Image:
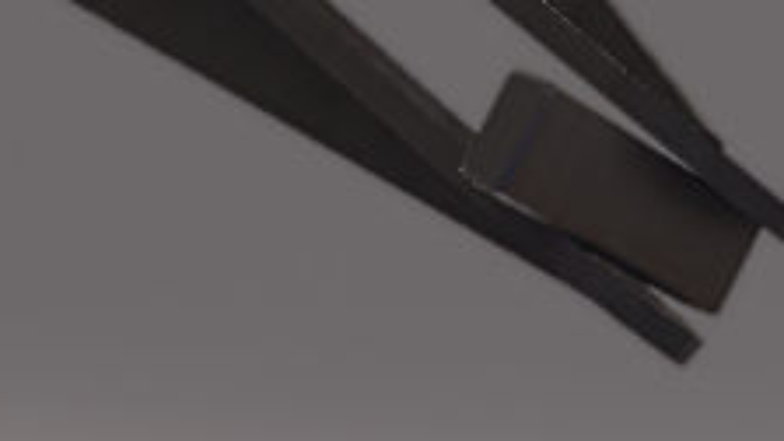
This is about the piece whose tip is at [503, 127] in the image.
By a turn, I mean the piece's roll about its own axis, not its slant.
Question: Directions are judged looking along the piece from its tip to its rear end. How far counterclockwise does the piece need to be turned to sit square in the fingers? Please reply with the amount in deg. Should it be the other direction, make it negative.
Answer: -13
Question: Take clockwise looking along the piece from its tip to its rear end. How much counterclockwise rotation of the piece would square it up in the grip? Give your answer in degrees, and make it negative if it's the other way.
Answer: -13
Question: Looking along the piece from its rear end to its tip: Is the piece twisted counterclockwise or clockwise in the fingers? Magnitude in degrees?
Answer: Clockwise, 13 deg
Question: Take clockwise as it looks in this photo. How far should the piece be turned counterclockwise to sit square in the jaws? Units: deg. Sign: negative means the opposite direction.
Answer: -13
